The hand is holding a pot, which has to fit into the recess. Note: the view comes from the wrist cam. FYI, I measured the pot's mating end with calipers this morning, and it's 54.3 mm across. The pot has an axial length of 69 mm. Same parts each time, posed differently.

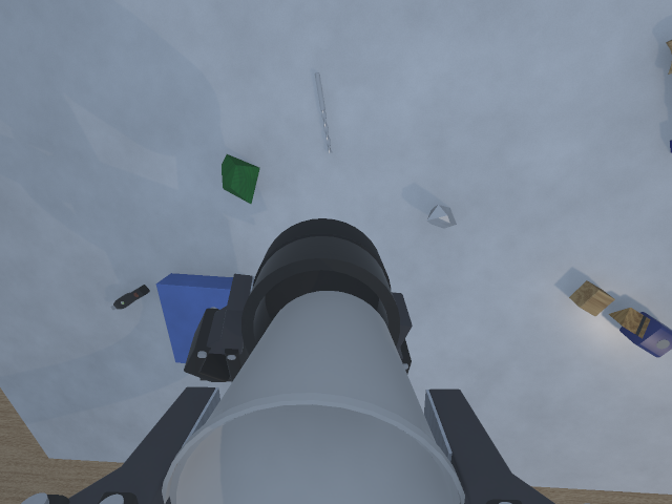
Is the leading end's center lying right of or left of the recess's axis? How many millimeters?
3.3 mm right

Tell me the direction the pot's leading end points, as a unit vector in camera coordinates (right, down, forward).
[0.03, -0.27, 0.96]

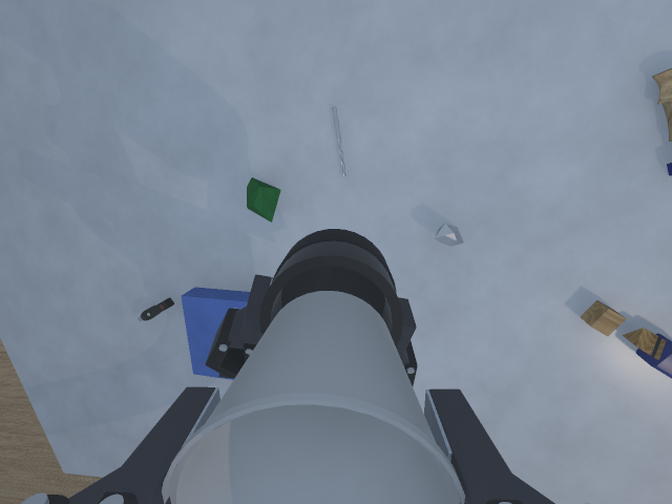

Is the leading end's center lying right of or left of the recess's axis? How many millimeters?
0.0 mm

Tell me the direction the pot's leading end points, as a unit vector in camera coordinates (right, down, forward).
[0.03, -0.27, 0.96]
